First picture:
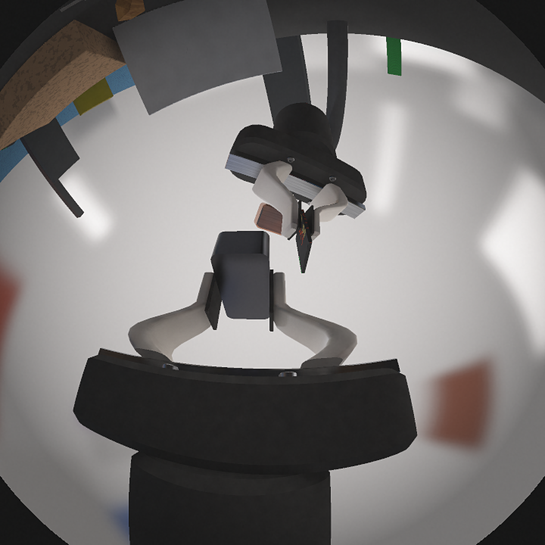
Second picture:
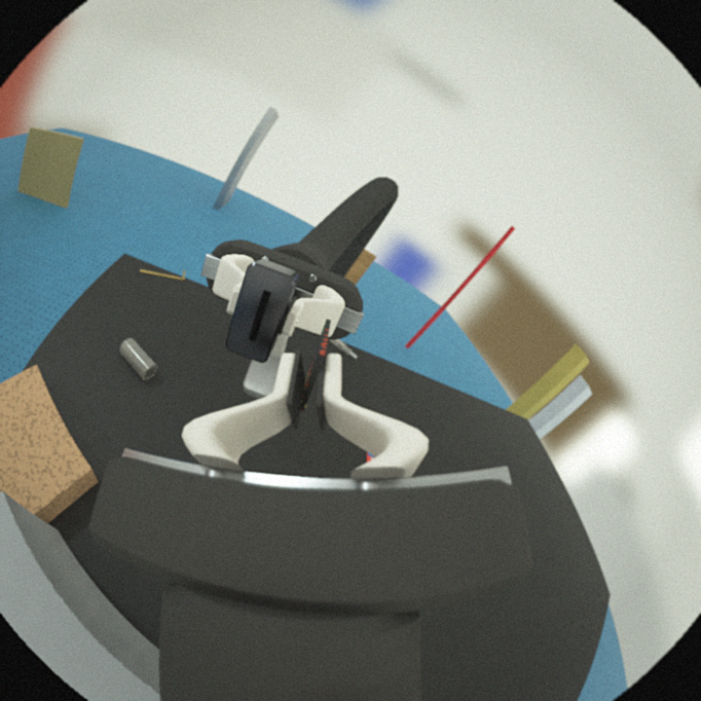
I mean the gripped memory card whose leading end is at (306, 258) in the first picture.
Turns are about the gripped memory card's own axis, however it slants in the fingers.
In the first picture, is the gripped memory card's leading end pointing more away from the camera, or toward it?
Toward
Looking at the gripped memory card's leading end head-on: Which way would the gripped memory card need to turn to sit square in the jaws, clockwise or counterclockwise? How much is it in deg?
19.9° clockwise
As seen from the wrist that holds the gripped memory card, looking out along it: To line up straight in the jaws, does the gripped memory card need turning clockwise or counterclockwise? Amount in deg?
19.9° counterclockwise
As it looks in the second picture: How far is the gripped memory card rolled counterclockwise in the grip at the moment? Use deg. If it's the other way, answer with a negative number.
-19.9
